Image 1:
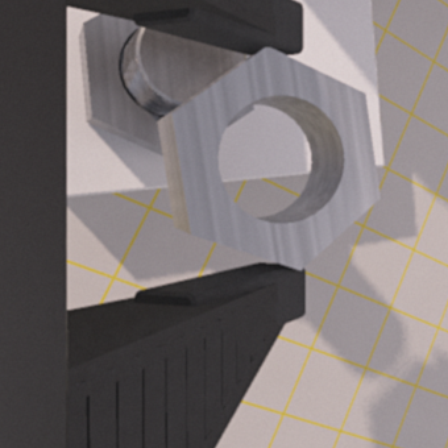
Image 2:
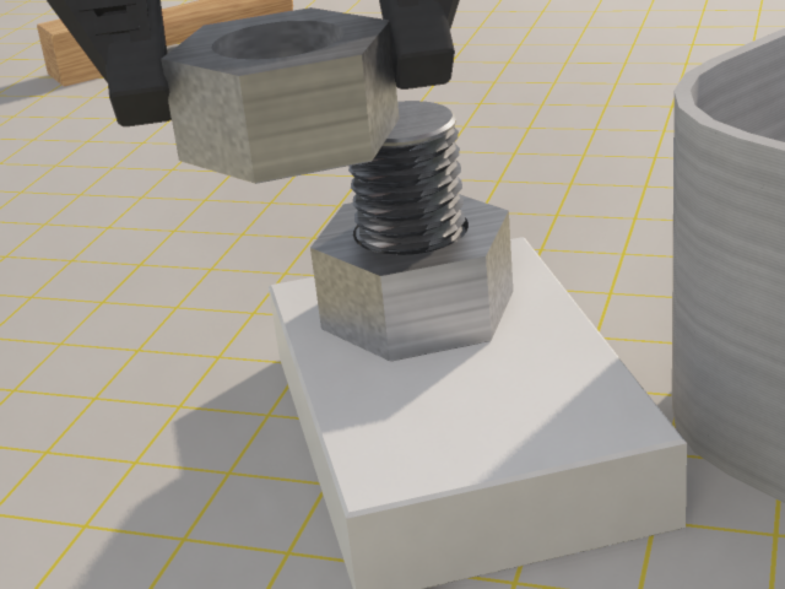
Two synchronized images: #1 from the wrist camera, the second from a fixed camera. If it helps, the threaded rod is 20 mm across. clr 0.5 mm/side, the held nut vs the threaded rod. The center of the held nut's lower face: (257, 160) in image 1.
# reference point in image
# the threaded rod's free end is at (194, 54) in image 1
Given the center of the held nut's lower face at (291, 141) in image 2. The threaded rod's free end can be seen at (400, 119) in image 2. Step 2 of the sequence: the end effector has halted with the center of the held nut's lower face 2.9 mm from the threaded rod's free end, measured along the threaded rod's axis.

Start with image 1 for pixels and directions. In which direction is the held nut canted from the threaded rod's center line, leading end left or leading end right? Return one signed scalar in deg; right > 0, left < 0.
1

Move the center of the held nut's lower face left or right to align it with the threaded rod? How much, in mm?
Left, 10.7 mm

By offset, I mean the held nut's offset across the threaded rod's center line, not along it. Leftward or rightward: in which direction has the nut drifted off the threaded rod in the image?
Rightward

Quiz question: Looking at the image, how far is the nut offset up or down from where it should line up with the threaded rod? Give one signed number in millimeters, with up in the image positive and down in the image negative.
-19.3 mm

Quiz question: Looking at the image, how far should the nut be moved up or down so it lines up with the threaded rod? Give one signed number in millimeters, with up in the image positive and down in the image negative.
+19.3 mm

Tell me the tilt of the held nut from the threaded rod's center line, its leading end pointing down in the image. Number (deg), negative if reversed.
0
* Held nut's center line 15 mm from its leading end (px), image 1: (280, 159)
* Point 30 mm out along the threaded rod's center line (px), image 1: (236, 23)
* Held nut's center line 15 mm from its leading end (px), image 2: (279, 51)
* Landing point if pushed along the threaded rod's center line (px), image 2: (293, 157)
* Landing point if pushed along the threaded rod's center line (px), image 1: (252, 161)
